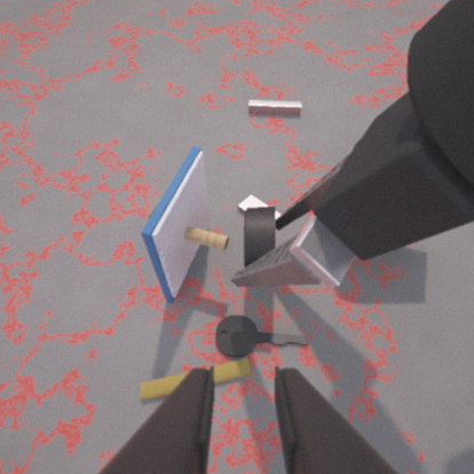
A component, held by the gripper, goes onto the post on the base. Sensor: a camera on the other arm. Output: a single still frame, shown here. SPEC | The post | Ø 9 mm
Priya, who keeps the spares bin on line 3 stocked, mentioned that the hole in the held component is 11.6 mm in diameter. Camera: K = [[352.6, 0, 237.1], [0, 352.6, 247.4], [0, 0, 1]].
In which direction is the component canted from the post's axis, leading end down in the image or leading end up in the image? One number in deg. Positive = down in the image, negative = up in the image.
+15.0
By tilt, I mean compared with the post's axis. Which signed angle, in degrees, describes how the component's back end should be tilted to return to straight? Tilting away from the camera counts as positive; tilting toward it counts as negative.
-3.7°
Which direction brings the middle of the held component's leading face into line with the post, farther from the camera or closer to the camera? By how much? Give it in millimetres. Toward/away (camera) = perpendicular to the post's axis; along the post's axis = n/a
Unclear from this view: probably between 14.0 mm closer and 1.0 mm farther. I'd look again from closer, or from another side.
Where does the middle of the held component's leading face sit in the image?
(247, 246)
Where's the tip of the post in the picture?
(226, 243)
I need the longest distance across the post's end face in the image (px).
14
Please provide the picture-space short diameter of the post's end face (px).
3
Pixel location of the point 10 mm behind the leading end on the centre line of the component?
(262, 246)
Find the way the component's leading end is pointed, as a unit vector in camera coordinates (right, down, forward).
[-0.99, 0.00, 0.11]
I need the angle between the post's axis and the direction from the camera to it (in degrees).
78.1
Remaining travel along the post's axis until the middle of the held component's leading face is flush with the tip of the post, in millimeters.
12.1 mm
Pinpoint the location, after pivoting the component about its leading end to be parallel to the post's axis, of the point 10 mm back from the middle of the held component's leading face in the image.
(262, 250)
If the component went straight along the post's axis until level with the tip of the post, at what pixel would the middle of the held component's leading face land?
(229, 241)
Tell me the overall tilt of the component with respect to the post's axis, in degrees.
15.5
